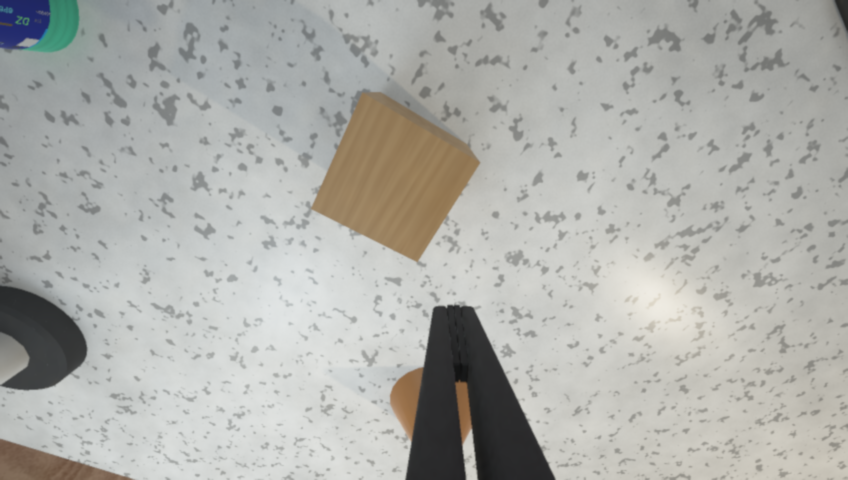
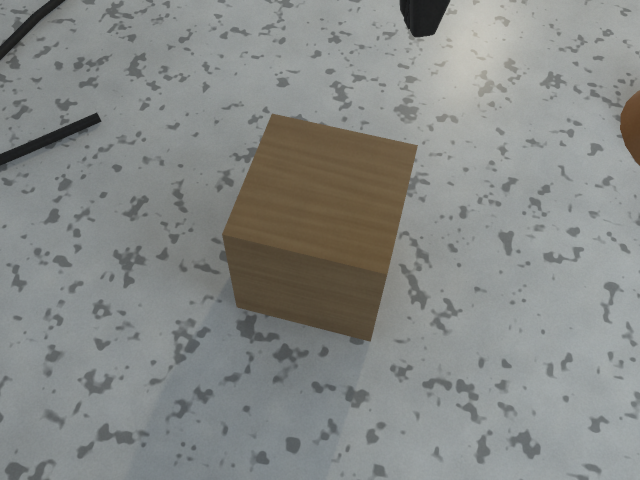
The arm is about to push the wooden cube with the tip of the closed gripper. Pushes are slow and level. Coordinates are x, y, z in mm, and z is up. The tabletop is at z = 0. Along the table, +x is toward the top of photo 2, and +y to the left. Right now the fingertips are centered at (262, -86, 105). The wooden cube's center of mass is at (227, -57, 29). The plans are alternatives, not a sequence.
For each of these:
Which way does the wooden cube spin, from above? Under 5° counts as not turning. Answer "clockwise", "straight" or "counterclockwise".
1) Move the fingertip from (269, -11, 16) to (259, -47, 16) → clockwise
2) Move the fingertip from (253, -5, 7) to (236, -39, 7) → straight
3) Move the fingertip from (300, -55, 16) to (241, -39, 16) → counterclockwise
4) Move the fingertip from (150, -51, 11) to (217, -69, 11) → counterclockwise
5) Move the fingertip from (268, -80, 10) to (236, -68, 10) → clockwise
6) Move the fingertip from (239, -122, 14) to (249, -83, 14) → counterclockwise
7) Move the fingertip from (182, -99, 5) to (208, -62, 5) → clockwise
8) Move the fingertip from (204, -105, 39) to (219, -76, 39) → straight
